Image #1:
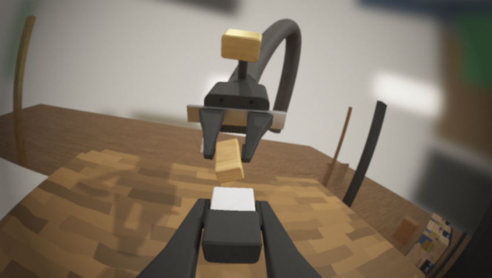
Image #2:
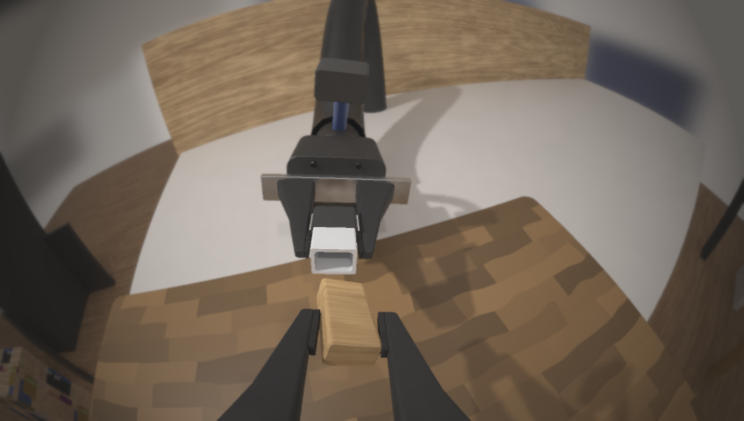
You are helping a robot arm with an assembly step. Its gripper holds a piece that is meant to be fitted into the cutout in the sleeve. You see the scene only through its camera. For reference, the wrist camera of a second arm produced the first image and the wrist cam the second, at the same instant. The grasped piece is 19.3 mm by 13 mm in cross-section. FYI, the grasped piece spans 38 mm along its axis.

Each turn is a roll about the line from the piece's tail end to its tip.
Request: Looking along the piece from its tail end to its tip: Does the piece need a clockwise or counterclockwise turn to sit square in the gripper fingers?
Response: counterclockwise

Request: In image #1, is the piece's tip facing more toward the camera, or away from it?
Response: toward

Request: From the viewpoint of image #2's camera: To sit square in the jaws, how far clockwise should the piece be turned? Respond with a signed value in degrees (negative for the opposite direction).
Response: -13.8

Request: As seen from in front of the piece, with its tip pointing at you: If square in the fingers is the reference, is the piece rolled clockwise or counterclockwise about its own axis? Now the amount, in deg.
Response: 13.8 deg counterclockwise

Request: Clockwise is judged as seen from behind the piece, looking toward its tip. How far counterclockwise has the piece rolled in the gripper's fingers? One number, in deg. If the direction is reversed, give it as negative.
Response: -13.8
